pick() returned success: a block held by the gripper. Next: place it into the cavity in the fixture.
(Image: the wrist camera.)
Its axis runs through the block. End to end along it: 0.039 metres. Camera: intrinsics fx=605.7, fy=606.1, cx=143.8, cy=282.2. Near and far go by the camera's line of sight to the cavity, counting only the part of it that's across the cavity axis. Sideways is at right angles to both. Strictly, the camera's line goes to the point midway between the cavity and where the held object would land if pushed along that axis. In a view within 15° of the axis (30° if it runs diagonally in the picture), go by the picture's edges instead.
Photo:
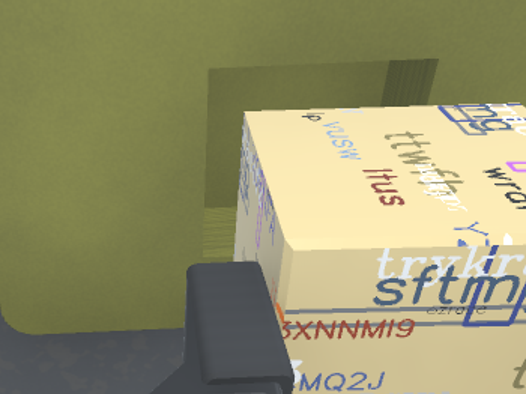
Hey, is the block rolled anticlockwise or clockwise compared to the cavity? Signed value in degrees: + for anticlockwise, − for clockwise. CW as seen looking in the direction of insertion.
0

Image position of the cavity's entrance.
[308, 168]

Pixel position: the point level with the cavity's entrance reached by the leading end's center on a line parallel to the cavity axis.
[321, 162]

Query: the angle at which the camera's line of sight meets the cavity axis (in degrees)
31°

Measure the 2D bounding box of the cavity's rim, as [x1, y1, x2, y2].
[202, 58, 439, 257]

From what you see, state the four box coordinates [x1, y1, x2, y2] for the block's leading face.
[234, 106, 508, 309]

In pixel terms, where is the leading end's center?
[354, 220]

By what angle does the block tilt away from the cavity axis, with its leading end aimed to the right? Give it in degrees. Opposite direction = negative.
2

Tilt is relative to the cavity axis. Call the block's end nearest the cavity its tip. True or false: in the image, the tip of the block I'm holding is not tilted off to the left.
True

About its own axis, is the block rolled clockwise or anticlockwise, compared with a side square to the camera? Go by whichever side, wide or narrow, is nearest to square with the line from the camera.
Clockwise

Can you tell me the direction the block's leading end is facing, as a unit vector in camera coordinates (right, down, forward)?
[0.00, -0.62, 0.79]

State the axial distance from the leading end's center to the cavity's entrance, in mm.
23.5 mm

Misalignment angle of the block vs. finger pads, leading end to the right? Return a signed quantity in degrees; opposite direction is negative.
2
